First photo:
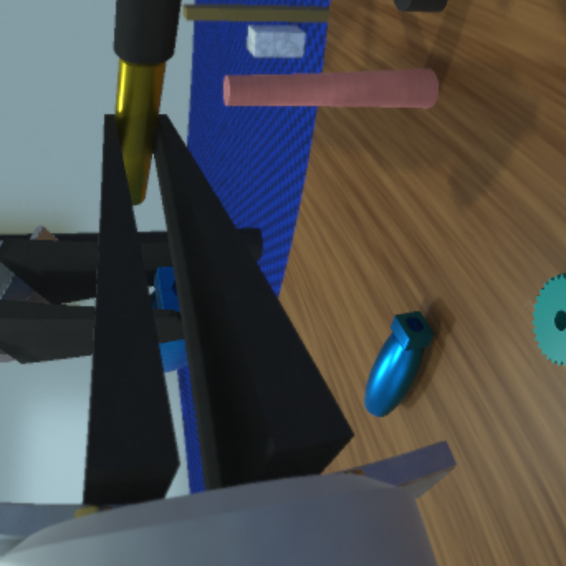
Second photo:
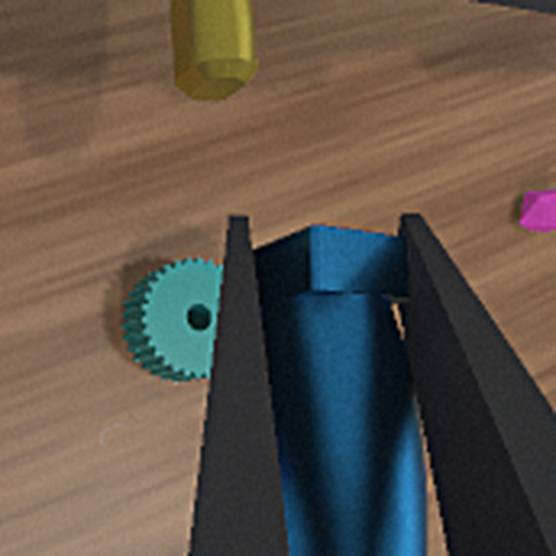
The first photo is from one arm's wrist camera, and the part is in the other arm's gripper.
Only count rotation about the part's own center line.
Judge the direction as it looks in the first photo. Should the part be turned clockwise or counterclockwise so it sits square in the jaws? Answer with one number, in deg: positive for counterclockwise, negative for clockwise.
-27
